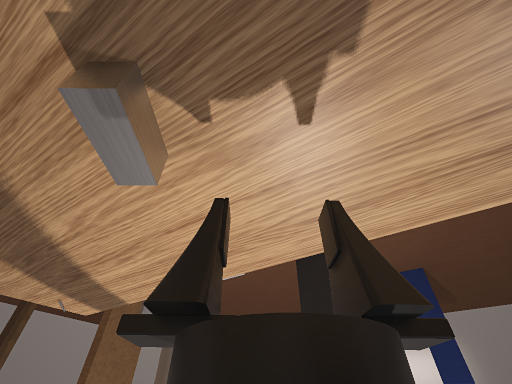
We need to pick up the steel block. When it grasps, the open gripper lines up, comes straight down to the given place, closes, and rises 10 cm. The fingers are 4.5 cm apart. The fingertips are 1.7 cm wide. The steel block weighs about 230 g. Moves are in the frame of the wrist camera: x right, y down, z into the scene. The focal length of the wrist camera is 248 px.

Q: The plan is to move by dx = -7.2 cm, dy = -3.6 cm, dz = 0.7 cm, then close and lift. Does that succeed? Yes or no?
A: Yes

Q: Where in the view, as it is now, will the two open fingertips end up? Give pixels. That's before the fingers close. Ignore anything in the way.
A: (92, 137) and (180, 139)

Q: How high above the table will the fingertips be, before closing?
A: 1.0 cm
